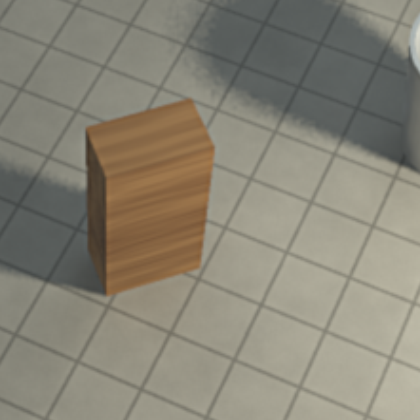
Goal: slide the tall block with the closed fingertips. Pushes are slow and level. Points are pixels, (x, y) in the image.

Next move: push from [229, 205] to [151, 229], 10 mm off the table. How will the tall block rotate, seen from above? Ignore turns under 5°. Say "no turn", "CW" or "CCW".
CCW
